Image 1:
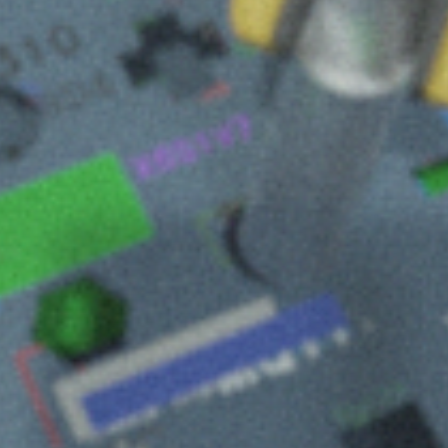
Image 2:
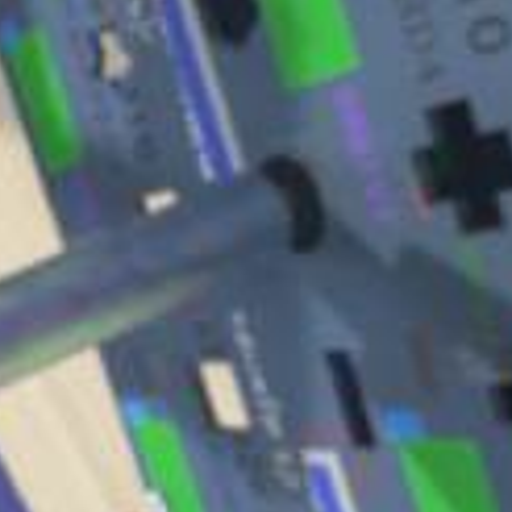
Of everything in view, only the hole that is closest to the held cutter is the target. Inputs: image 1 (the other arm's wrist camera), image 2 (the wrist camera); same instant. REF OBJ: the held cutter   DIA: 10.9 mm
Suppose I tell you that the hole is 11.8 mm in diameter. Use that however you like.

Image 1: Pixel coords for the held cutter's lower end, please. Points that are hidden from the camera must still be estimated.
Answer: x=287, y=245
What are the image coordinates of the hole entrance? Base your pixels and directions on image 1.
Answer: x=277, y=239
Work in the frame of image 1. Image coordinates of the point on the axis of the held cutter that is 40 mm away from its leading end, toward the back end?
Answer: x=357, y=39
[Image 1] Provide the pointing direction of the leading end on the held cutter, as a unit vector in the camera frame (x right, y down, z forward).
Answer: [-0.08, 0.50, 0.86]
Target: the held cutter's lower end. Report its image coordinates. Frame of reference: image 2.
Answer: x=267, y=212
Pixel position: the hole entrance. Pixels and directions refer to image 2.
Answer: x=288, y=205
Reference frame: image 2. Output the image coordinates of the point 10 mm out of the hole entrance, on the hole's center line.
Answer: x=216, y=233
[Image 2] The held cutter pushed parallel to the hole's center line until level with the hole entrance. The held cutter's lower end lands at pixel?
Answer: x=279, y=207
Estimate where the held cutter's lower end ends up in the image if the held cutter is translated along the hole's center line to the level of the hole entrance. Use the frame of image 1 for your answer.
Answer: x=286, y=252
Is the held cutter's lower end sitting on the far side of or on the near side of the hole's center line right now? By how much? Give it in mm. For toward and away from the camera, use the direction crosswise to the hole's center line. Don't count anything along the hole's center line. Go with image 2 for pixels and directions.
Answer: Far side, 1.9 mm
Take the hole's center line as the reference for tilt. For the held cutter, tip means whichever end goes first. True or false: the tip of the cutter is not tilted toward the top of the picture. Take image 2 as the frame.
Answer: False
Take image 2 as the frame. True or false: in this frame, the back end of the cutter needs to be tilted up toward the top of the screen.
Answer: True
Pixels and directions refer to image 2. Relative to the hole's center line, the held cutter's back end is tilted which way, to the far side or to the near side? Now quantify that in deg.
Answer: Far side, 3 deg
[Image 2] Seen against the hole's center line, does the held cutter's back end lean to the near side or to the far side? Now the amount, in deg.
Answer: Far side, 3 deg
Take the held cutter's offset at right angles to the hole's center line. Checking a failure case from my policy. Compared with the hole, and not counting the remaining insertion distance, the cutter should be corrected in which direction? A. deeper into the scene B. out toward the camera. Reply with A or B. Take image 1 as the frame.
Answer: A
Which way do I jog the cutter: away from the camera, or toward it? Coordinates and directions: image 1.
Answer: away
